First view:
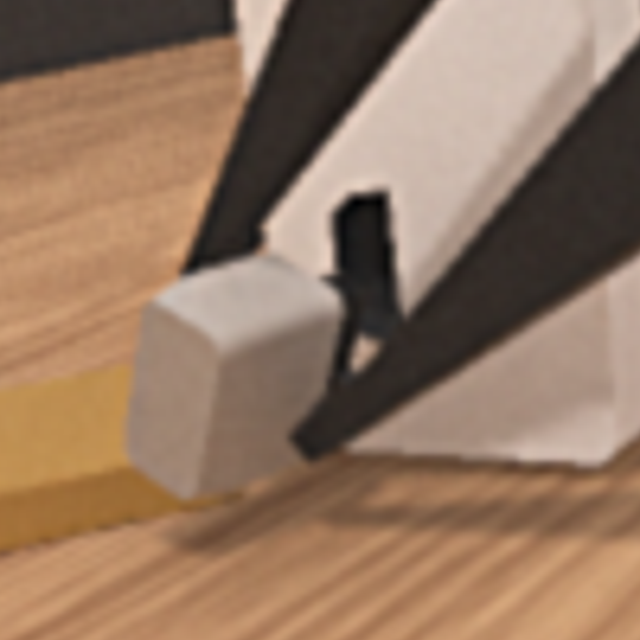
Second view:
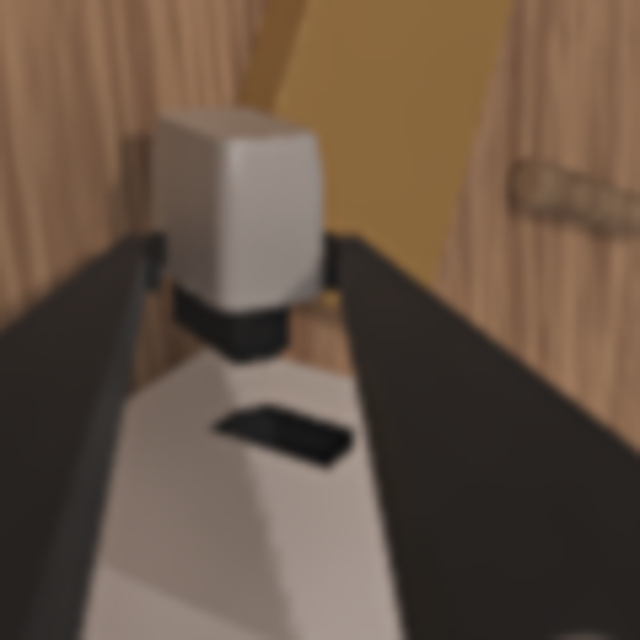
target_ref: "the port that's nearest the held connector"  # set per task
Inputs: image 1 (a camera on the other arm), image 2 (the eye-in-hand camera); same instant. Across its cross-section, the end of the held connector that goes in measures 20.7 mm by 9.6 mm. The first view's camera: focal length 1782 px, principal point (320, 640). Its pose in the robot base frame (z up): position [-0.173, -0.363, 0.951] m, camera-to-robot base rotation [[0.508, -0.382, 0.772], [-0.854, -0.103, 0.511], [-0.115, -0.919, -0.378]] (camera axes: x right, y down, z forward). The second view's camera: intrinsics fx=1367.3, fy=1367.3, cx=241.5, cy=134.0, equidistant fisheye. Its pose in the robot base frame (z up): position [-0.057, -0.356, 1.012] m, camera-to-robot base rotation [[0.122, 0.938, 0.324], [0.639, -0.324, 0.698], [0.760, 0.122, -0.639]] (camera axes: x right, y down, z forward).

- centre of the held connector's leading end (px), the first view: (328, 343)
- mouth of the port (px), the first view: (365, 268)
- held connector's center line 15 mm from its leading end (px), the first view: (252, 371)
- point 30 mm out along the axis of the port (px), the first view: (249, 321)
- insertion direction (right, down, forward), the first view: [0.51, -0.38, 0.77]
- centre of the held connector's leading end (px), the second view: (233, 339)
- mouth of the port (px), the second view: (288, 432)
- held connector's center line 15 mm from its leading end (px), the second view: (233, 232)
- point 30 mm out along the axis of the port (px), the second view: (263, 233)
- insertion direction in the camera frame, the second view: [0.12, 0.94, 0.32]
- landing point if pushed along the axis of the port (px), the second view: (245, 421)
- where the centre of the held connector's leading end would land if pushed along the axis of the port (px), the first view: (376, 319)

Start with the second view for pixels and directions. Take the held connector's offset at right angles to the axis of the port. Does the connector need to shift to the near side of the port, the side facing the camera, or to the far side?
near

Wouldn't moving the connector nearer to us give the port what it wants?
Yes

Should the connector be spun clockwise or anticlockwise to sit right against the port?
anticlockwise

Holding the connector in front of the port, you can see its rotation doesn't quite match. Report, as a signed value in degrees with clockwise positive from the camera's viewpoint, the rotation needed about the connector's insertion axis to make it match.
-24 degrees

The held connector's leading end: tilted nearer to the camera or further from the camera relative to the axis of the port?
nearer

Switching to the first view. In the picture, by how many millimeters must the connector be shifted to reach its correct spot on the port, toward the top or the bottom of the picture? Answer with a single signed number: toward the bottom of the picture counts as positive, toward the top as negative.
-6.9 mm
